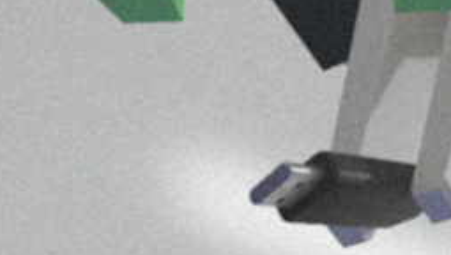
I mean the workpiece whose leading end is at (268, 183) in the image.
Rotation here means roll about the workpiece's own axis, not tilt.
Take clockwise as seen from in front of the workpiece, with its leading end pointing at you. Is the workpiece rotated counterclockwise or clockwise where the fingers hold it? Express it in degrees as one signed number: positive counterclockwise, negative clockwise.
19
